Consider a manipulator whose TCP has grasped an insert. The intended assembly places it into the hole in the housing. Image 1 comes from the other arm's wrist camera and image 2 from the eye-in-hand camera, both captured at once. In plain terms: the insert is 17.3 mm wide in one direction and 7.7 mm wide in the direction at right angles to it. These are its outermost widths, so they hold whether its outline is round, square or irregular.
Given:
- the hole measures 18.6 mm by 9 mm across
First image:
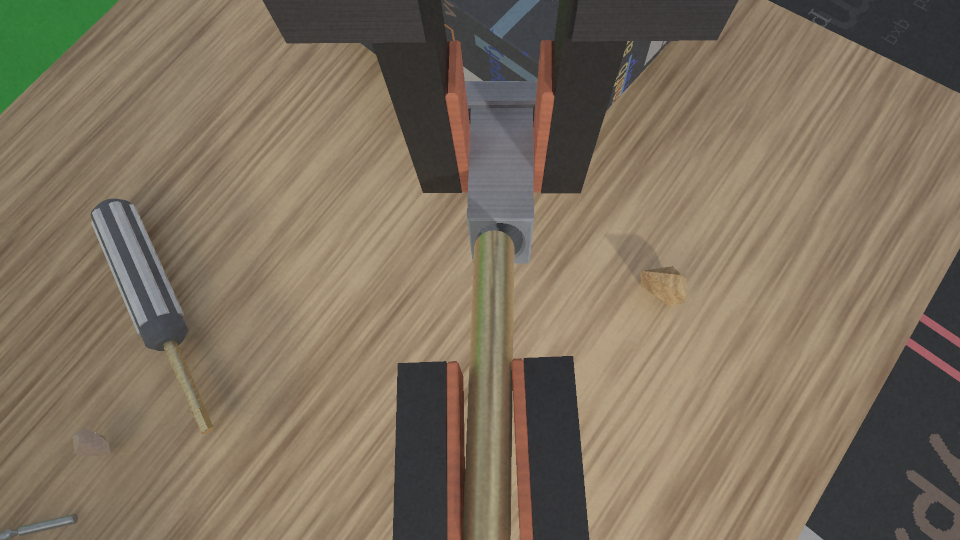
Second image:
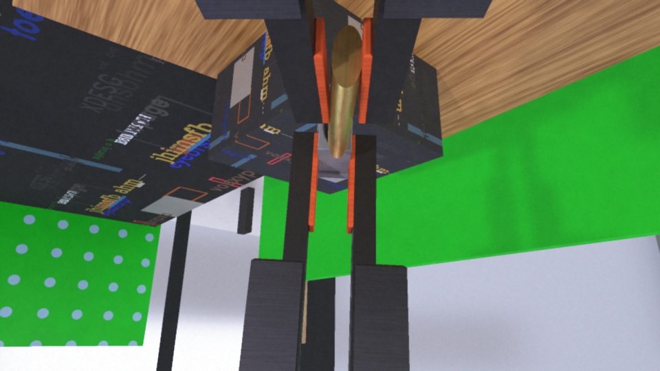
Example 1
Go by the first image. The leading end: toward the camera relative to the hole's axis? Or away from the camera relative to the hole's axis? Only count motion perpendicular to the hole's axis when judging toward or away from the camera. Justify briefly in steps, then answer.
The first image: leading end at [494, 250], hole at [500, 243]
The second image: leading end at [338, 135], hole at [335, 122]
Let g be the gap along the axis, d the offset away from the first image's camera, and s the offset to the right in the first image
s ≈ -1.3 mm
In the first image it looks 1.2 mm out along the axis: 0.92 g + 0.4 d = 1.2
In the second image it looks -4.7 mm out along the axis: 0.42 g + 0.91 d = -4.7
Solving: g = 4.4 mm, d = -7.2 mm
So: toward
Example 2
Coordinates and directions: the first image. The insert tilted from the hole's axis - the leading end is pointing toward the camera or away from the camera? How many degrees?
1 degree away
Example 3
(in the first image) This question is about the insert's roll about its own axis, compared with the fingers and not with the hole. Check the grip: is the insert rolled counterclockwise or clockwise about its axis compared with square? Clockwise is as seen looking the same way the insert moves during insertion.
clockwise
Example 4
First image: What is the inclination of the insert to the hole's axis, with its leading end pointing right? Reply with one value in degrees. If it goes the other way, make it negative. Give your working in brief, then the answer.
Leading end at [494, 250]
50 mm back along its center line: [486, 535]
If it were straight, that would be at [489, 535]
The difference has a component of 2.4 px left
At about 6.23 px/mm, that's 2.4 / 6.23 = 0.4 mm
Its back end leans asin(0.4 / 50) = 0° that way
So: 0
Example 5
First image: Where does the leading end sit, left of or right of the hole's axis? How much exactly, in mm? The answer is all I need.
1.3 mm left
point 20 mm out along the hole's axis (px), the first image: [499, 339]
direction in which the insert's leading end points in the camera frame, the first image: [0.03, -0.92, 0.38]
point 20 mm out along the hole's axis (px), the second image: [337, 96]
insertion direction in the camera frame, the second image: [-0.02, 0.28, 0.96]
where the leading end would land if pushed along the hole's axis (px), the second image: [338, 140]
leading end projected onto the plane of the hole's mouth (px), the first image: [494, 228]
